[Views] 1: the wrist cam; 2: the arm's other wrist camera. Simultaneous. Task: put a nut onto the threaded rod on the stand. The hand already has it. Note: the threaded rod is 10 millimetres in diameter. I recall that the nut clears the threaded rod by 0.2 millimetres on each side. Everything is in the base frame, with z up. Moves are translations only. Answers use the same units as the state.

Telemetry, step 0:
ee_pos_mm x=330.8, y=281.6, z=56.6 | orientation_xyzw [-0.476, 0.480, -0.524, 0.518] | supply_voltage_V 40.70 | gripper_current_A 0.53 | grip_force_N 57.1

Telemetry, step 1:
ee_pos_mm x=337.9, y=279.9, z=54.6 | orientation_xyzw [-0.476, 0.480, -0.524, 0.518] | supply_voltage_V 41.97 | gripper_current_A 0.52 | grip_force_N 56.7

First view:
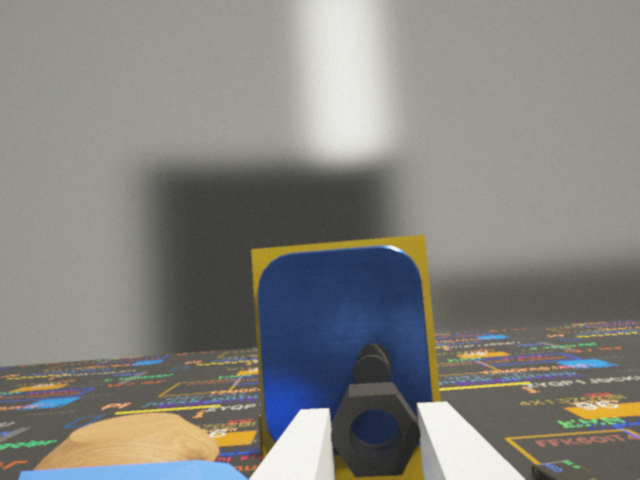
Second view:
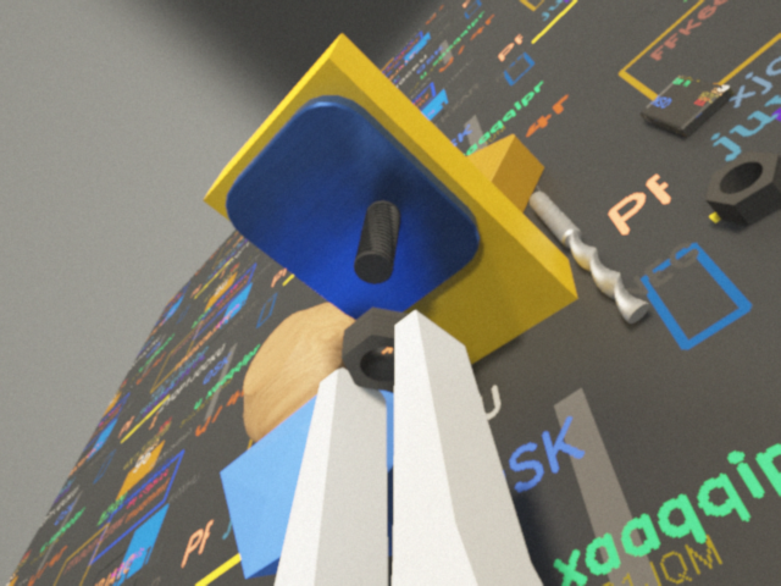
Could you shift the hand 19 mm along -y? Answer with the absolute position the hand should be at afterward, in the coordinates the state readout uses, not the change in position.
x=337.9, y=260.9, z=54.6
